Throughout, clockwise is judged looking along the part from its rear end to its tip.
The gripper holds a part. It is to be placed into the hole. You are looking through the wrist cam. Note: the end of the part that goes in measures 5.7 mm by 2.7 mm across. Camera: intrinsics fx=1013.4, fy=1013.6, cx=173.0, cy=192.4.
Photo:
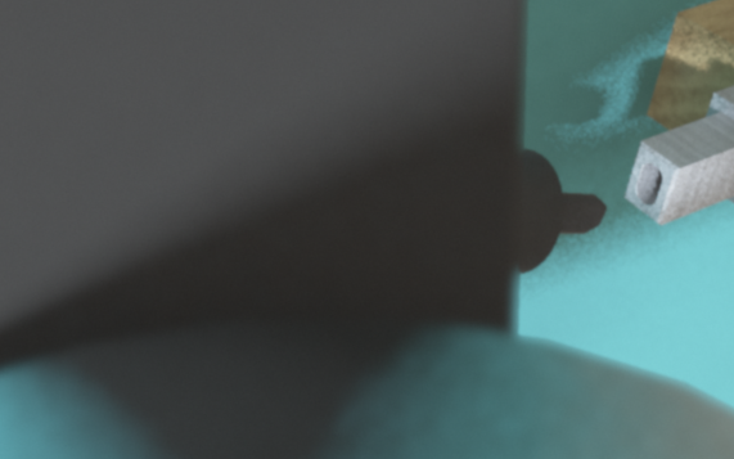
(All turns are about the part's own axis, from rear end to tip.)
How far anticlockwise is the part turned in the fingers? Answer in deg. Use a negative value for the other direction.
-9
